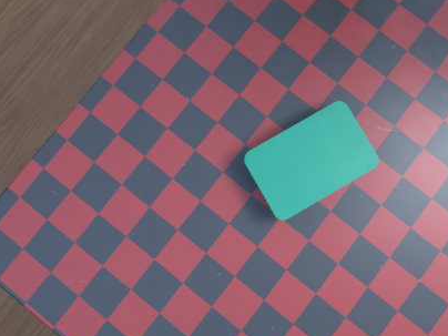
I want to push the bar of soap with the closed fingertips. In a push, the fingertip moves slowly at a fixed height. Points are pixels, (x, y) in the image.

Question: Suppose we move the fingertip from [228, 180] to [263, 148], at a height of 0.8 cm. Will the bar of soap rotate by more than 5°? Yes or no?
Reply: Yes
